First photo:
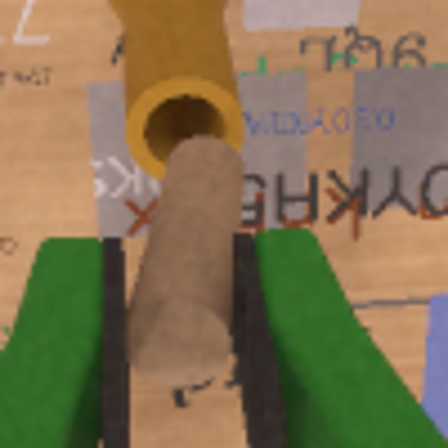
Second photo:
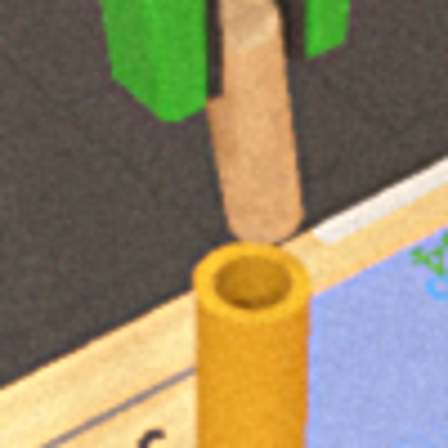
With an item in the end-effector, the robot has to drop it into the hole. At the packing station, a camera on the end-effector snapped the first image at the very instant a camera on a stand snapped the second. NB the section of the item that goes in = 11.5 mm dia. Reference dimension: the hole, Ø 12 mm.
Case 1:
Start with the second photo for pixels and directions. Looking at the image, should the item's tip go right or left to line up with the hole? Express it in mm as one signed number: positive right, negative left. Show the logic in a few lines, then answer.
Leading end at (265, 216), hole at (252, 282)
Gap along the axis ≈ 12.1 mm
Pushed straight in, it lands at (264, 276)
Its miss has a component of 11.5 px right
Scale that way ≈ 6.74 px/mm
Offset = 11.5 / 6.74 = 1.7 mm
Answer: -1.7
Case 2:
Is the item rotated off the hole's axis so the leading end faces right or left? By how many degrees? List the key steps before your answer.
Leading end at (265, 216)
30 mm back along its center line: (243, 73)
If it were straight, that would be at (267, 60)
The difference has a component of 24.3 px left
At about 7.08 px/mm, that's 24.3 / 7.08 = 3.4 mm
Its back end leans asin(3.4 / 30) = 7° that way, so its leading end points right
Answer: right, 7 deg
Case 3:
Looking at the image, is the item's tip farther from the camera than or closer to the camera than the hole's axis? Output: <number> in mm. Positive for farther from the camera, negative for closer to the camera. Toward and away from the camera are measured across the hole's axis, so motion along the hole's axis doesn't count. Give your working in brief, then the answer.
The second photo: leading end at (265, 216), hole at (252, 282)
The first photo: leading end at (205, 171), hole at (185, 132)
Let g be the gap along the axis, d the offset away from the second photo's camera, and s the offset to the right in the second photo
s ≈ 1.7 mm
In the second photo it looks 9.7 mm out along the axis: 0.72 g + 0.69 d = 9.7
In the first photo it looks 5.6 mm out along the axis: 0.45 g - 0.67 d + 0.6 s = 5.6
Solving: g = 12.2 mm, d = 1.3 mm
Answer: 1.3
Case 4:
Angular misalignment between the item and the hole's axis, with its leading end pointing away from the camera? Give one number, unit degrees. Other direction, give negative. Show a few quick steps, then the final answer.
Leading end at (265, 216)
30 mm back along its center line: (243, 73)
If it were straight, that would be at (267, 60)
The difference has a component of 12.0 px closer to the camera
At about 4.58 px/mm, that's 12.0 / 4.58 = 2.6 mm
Its back end leans asin(2.6 / 30) = 5° that way, so its leading end points farther from the camera
Answer: 5
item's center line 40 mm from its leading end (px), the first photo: (176, 342)
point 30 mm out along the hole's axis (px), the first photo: (197, 239)
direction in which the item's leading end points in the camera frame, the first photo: [0.07, -0.52, 0.85]
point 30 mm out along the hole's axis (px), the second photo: (254, 130)
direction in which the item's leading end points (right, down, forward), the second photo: [0.13, 0.71, 0.69]
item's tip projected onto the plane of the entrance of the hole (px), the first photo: (200, 131)
